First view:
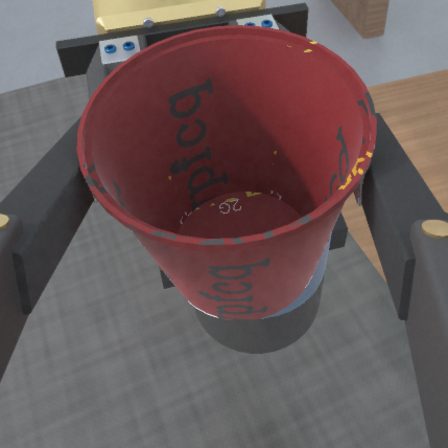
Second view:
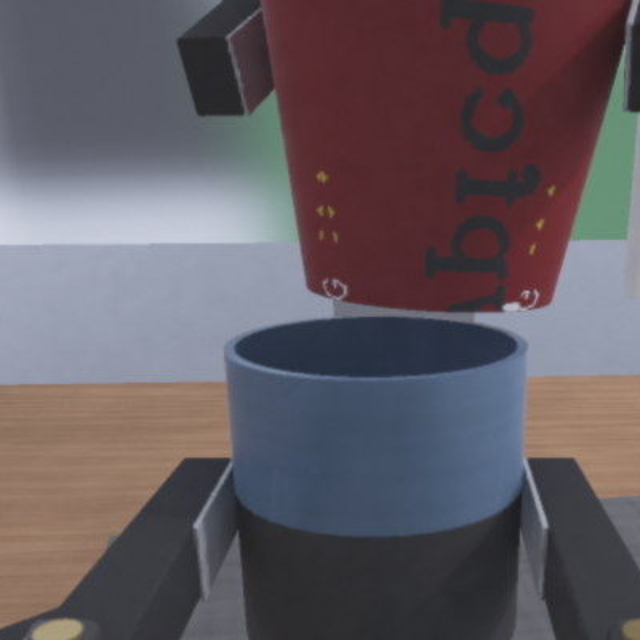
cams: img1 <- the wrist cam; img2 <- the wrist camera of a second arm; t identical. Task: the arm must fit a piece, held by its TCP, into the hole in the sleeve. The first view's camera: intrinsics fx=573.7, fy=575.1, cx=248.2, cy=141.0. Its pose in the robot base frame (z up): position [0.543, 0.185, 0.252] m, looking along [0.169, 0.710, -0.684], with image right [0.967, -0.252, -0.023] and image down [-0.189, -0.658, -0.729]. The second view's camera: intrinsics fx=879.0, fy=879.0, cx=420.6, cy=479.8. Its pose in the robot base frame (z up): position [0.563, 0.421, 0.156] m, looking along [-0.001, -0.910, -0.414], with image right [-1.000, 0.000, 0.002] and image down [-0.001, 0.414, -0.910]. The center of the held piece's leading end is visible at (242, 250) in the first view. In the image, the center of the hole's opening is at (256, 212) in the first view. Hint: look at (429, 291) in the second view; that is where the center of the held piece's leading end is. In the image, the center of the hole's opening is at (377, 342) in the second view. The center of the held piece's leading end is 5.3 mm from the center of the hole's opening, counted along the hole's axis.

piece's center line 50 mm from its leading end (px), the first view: (226, 123)
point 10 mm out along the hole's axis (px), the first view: (256, 191)
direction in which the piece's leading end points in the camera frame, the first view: [0.06, 0.67, 0.74]
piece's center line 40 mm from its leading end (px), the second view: (445, 20)
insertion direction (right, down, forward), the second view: [0.00, 0.93, 0.36]
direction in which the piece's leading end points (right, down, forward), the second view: [-0.06, 0.94, 0.34]
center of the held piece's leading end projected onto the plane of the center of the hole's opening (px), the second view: (429, 323)
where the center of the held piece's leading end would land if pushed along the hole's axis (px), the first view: (242, 260)

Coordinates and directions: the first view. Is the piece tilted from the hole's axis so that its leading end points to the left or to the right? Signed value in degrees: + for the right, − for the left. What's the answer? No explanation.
3.0

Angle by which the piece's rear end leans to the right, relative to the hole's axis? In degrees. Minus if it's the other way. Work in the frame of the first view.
-3.0

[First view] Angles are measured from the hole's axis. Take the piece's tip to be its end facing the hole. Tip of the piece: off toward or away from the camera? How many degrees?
Away, 1.7°

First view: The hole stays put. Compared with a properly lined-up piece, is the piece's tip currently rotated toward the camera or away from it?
The tip is rotated 1.7° away from the camera.

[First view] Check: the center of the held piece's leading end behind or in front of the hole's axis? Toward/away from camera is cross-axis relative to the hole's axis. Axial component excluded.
in front

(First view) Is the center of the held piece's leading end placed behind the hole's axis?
no

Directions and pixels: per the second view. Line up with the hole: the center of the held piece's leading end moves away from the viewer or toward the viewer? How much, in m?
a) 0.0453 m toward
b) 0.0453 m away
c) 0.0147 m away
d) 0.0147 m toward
d

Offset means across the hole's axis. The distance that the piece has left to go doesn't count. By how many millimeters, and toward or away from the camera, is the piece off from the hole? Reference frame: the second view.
14.7 mm away from the camera.
